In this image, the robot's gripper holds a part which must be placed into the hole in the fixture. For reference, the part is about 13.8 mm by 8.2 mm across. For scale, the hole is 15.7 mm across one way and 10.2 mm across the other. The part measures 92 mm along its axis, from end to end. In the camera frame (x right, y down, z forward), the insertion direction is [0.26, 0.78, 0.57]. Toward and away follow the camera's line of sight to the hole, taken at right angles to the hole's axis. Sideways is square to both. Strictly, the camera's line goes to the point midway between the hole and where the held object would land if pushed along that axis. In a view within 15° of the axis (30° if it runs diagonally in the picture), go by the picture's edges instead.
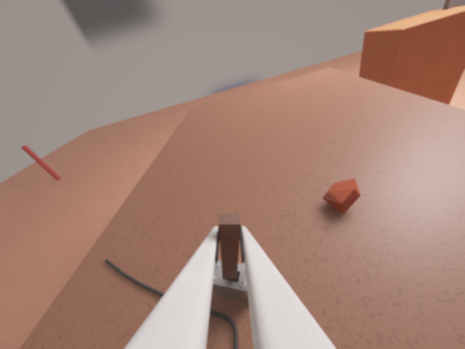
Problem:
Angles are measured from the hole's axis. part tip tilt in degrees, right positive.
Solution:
-11
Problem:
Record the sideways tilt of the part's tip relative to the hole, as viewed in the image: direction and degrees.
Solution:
Left, 11°
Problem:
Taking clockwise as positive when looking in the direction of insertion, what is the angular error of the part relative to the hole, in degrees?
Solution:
-17°
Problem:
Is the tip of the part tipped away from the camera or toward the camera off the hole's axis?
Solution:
away
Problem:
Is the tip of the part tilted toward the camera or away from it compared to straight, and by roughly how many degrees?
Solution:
Away from the camera, 12°
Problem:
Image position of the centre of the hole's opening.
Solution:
(231, 275)
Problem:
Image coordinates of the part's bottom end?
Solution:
(229, 274)
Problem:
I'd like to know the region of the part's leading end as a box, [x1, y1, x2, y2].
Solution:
[222, 269, 236, 279]
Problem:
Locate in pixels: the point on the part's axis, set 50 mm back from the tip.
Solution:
(229, 250)
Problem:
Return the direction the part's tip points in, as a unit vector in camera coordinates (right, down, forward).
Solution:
[-0.01, 0.75, 0.66]
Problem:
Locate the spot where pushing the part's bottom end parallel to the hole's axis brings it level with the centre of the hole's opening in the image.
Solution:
(230, 276)
